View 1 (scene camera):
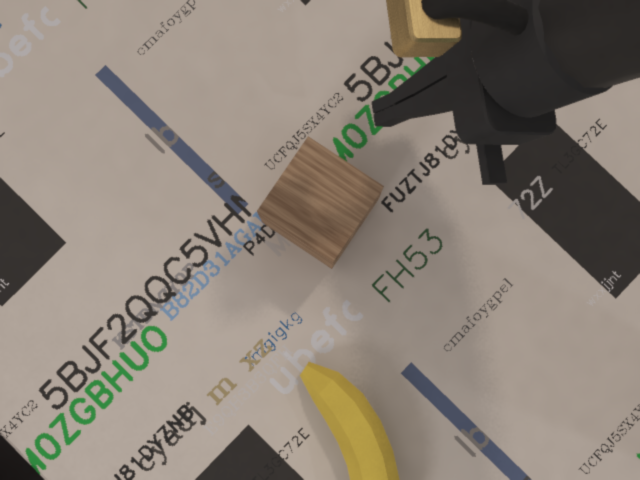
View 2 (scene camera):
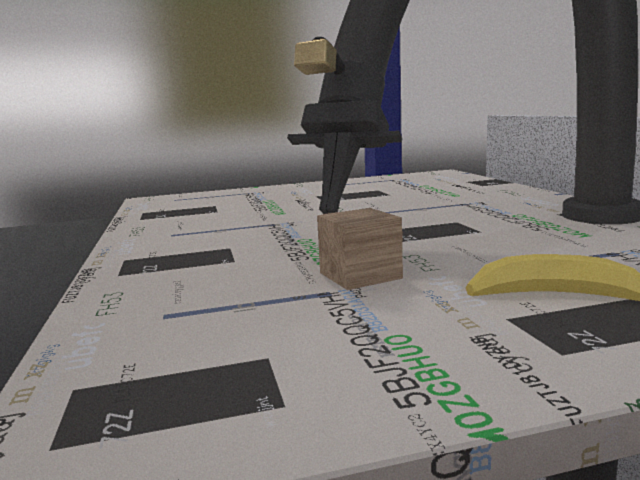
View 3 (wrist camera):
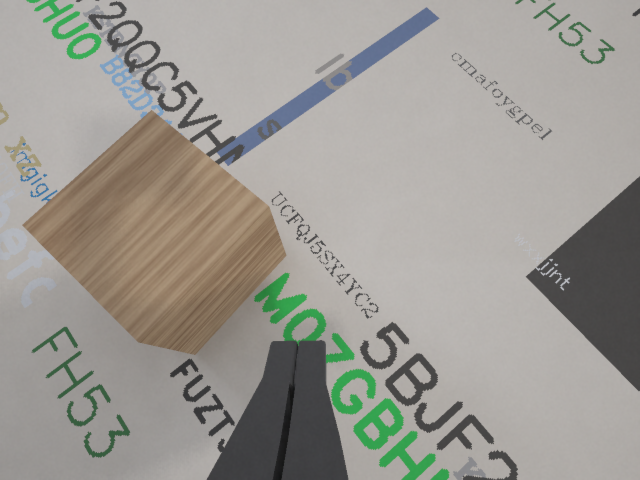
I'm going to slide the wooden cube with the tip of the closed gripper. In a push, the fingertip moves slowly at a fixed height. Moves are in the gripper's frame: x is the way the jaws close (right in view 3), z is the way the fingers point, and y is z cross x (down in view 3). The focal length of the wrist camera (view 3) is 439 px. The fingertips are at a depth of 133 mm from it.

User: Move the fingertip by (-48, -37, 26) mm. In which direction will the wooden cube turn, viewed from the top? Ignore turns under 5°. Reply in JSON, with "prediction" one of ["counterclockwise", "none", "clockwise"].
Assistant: {"prediction": "none"}

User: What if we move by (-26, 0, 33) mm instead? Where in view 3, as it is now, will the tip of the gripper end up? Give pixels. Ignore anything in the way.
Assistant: (235, 313)

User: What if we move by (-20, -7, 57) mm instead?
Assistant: (258, 272)

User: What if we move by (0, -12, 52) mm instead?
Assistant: (305, 263)

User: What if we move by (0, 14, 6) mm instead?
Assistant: (301, 388)
